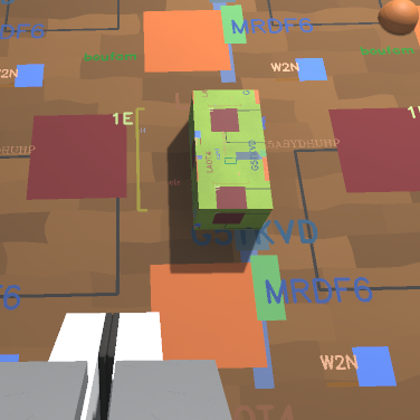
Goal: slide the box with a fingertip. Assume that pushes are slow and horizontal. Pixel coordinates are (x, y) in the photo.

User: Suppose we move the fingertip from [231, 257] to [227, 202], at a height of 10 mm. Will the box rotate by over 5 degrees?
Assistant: No

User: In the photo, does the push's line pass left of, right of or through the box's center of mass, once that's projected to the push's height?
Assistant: Through it

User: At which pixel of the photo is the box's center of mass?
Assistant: [226, 159]
